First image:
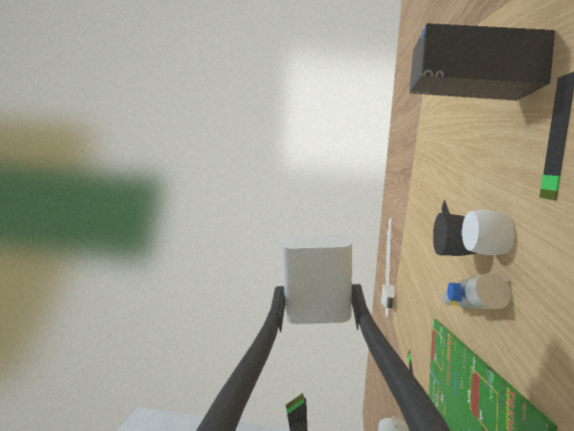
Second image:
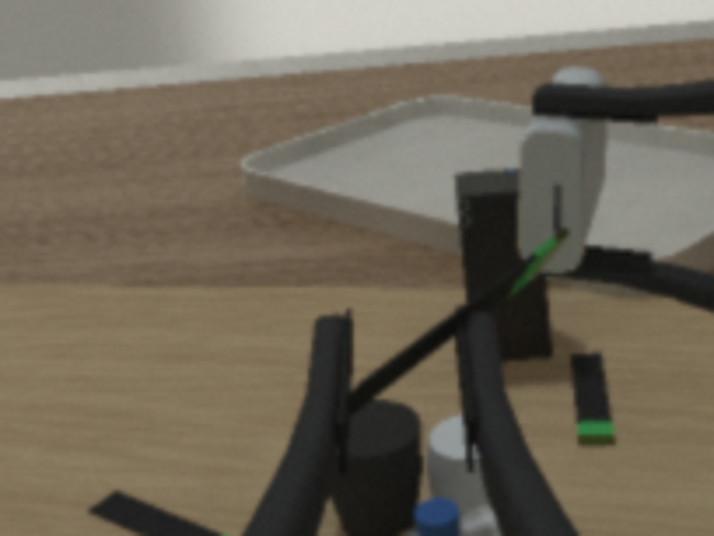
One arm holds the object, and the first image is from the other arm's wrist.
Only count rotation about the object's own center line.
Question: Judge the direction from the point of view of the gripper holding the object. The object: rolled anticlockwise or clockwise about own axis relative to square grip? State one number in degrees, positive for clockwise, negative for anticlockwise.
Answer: 32
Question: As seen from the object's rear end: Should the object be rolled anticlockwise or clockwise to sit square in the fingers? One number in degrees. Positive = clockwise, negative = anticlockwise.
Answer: -32
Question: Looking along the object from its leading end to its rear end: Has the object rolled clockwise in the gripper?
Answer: No
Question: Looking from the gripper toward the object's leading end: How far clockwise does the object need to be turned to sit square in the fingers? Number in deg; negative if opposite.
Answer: -32
